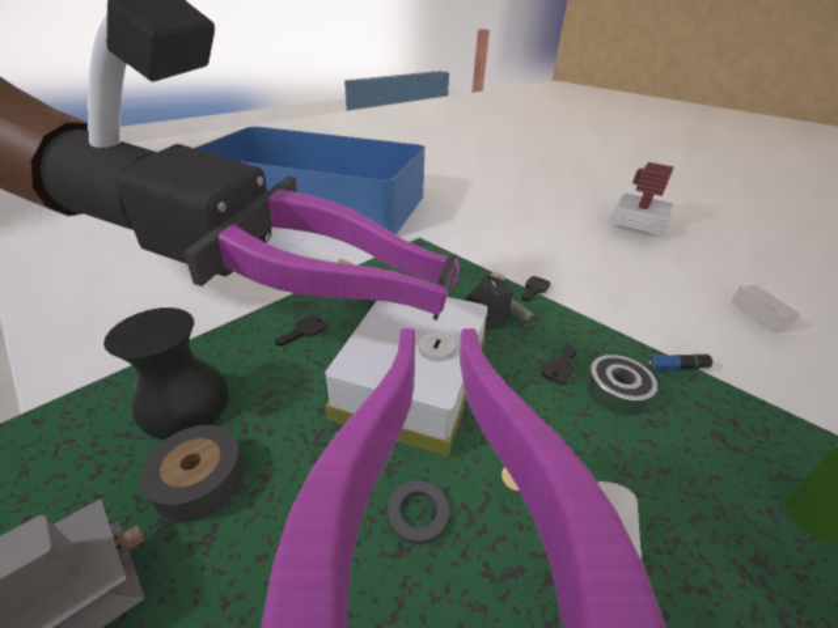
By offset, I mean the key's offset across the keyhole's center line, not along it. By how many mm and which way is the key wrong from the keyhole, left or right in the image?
1.9 mm left

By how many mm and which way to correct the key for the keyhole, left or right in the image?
1.9 mm right

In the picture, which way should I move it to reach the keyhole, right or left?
right

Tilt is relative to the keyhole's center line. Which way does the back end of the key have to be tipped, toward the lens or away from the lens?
Away from the lens

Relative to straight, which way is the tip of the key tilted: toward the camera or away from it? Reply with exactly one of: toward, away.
away

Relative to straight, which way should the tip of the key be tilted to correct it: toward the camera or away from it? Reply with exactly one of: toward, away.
toward

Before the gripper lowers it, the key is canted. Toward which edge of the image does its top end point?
Right

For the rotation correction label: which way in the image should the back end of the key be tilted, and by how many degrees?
Left, 7°
